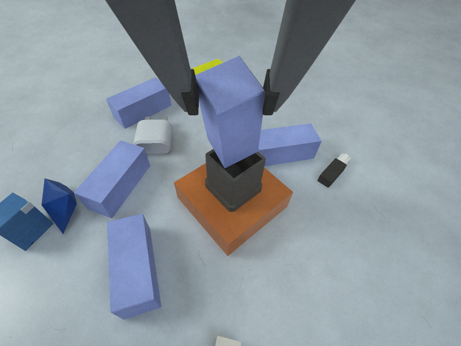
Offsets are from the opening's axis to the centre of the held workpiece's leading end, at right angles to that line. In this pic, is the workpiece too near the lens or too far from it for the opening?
Too far

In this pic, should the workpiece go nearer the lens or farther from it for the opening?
Nearer

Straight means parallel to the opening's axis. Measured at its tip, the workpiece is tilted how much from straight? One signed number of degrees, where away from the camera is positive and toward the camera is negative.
+15.9°

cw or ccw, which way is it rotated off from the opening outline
cw

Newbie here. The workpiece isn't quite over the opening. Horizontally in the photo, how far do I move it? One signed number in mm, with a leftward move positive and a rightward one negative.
-3.2 mm

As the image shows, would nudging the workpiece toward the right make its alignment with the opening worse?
No

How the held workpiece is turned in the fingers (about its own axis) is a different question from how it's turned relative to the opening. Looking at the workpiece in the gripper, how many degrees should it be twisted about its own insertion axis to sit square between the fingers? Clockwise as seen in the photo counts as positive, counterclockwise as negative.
28.2°

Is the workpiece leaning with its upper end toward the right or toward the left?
Its upper end is leaning toward the left.

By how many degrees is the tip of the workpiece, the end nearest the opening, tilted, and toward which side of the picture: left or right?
3.0° to the right

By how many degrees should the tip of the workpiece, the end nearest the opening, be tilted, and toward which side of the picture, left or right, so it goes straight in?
3.0° to the left
